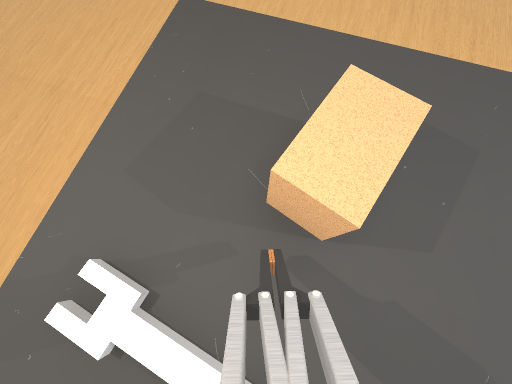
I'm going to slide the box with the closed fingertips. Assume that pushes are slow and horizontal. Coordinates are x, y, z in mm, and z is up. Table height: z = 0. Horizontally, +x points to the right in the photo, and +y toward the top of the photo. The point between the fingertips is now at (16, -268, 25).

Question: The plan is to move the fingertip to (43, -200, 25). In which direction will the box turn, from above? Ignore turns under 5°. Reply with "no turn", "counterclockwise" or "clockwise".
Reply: clockwise
